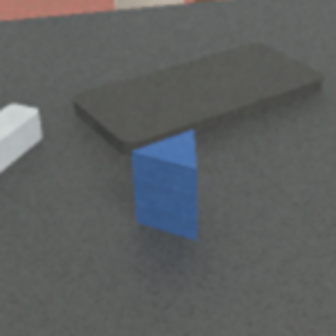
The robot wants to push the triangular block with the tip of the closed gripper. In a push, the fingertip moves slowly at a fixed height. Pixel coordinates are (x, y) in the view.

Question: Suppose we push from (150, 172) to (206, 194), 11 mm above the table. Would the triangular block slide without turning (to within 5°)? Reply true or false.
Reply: false
